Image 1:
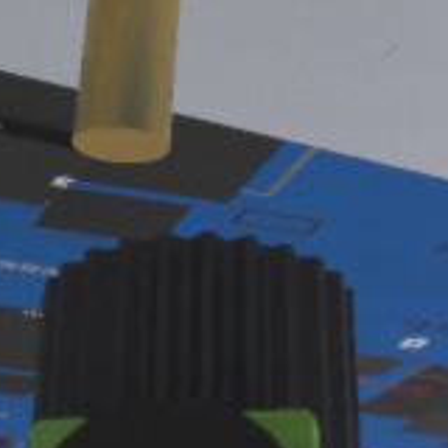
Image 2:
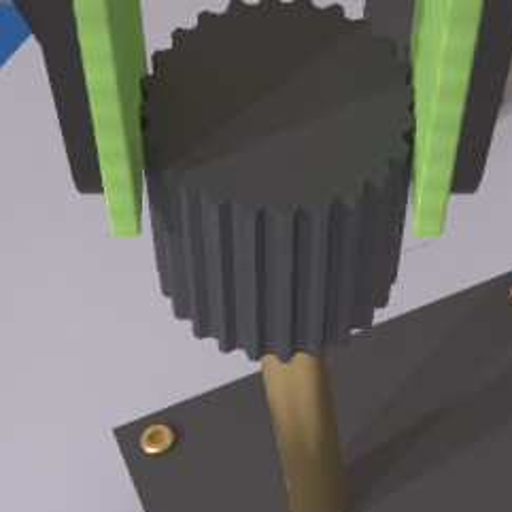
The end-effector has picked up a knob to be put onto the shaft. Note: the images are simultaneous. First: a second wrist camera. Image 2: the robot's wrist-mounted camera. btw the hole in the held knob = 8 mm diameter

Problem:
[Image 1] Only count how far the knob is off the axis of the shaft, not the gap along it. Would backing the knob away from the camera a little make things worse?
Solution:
No
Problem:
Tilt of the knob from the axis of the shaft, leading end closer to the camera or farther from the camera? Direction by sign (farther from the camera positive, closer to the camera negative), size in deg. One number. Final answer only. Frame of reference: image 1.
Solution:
8.4
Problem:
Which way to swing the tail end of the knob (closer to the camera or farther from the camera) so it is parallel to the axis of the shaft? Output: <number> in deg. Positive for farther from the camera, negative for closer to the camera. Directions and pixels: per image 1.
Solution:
8.4
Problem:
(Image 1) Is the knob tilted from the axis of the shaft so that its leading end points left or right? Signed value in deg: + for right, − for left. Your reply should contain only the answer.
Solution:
-2.4
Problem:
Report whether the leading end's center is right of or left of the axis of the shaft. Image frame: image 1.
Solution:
right
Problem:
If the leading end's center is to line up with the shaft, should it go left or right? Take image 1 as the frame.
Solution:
left
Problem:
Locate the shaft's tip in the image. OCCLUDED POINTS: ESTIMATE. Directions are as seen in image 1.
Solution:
[120, 145]
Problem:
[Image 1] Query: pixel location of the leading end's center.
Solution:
[198, 302]
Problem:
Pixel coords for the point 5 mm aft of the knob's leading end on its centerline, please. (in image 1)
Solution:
[197, 367]
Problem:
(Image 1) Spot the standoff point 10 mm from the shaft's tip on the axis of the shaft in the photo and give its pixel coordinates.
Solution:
[109, 269]
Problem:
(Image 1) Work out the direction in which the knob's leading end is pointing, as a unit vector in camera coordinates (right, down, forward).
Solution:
[0.01, -0.79, 0.62]
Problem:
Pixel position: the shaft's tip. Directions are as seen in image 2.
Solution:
[283, 298]
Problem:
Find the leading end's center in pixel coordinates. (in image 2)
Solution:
[277, 260]
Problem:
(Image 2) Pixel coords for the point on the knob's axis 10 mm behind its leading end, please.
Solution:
[277, 180]
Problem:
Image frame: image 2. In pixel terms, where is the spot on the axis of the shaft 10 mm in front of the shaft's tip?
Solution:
[270, 226]
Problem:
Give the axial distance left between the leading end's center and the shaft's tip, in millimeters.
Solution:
13
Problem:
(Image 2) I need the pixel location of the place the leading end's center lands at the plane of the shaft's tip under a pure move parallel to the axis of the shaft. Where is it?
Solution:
[293, 351]
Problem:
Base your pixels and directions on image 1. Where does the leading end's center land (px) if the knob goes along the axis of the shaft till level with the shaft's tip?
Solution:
[208, 140]
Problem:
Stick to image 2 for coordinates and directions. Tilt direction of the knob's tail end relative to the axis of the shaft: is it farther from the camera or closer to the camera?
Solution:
closer
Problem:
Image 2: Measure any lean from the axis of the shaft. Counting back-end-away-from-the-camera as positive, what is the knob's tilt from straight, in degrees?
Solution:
-5.0 degrees
